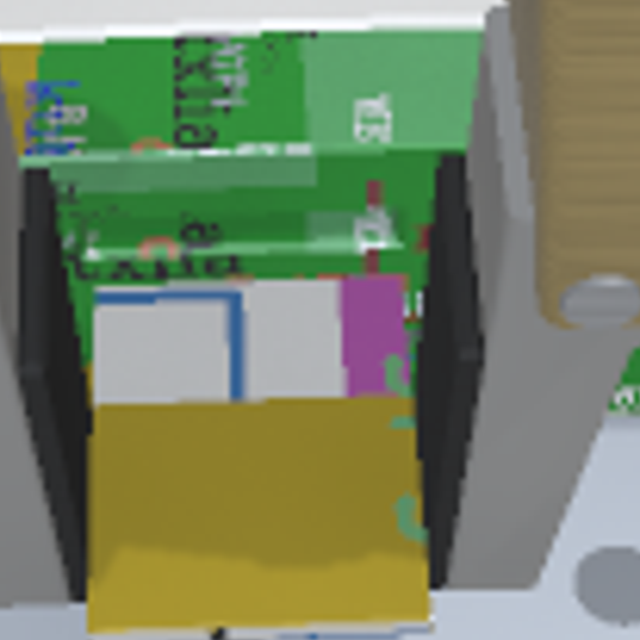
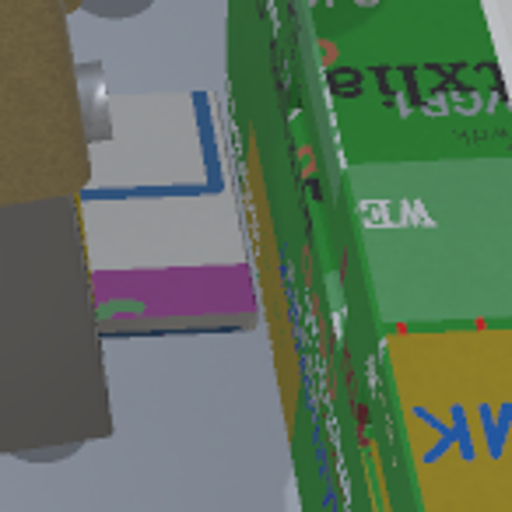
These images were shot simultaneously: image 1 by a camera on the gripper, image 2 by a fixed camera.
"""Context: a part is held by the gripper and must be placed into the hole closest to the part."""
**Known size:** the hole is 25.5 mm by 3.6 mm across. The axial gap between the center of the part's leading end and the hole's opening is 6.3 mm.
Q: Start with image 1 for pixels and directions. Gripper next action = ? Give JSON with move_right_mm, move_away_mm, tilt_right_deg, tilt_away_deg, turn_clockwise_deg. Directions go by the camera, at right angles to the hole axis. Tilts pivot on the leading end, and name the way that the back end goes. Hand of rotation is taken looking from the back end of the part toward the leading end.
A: {"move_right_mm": -0.4, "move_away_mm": 0.5, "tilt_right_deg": 0, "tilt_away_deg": 0, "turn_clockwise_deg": 0}
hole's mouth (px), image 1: [241, 234]
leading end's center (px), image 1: [248, 288]
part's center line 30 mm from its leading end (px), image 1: [259, 609]
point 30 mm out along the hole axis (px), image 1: [251, 539]
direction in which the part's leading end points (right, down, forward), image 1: [-0.03, -0.84, 0.54]
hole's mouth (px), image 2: [315, 204]
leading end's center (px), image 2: [236, 207]
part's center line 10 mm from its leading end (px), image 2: [107, 213]
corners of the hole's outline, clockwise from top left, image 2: [293, 75], [344, 309], [339, 341], [289, 108]
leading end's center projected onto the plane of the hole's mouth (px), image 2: [317, 203]
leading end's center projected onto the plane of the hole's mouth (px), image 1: [246, 229]
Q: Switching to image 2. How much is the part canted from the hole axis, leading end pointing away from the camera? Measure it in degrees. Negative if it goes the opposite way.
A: 0
